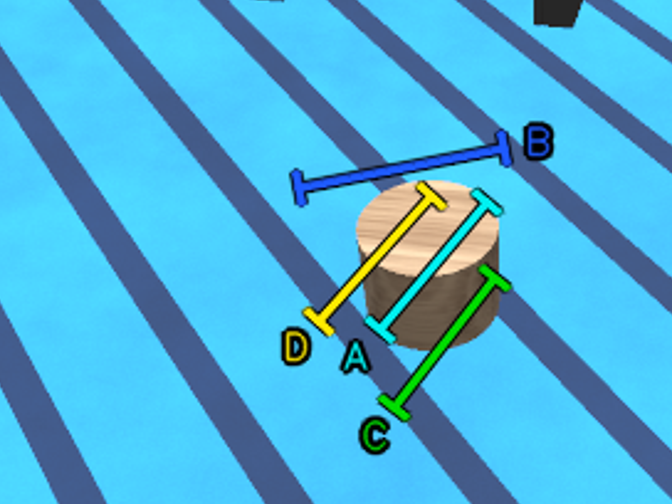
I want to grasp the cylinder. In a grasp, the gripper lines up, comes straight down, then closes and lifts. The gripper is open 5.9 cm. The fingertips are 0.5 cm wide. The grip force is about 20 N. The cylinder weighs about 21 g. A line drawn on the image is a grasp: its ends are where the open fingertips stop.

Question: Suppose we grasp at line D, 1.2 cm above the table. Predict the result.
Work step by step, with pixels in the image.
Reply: Open fingertips: [318, 321] and [431, 196]
Way in: clear.
The fingers overlap it by 1.8 cm from their tips.
They meet a corner or a slope.
That's too steep for friction to hold.
Answer: It slips out as the fingers close.
